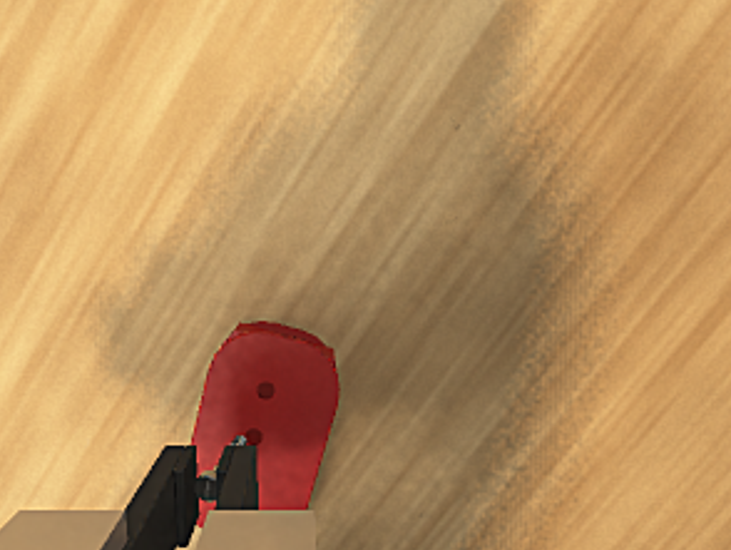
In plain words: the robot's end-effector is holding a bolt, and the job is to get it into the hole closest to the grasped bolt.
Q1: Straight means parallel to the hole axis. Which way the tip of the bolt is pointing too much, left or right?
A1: It points too much to the right.

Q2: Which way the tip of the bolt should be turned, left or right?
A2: It should be turned to the left.

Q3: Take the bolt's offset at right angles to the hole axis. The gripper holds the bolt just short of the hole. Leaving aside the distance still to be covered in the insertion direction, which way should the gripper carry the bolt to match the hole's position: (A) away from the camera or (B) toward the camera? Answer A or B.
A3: A

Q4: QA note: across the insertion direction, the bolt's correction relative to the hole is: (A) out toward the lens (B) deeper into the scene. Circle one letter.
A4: B

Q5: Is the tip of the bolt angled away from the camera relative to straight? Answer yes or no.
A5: no

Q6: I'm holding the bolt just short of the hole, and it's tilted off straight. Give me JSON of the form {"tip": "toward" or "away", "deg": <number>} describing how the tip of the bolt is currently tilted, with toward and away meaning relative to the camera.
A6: {"tip": "toward", "deg": 8}

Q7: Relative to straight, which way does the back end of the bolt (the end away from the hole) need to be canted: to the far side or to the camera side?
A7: Camera side

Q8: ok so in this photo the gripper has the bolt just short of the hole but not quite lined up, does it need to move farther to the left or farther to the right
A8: farther to the right

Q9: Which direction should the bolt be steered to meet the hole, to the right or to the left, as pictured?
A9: It should be steered to the right.

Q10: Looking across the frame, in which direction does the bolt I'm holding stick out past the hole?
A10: To the left.
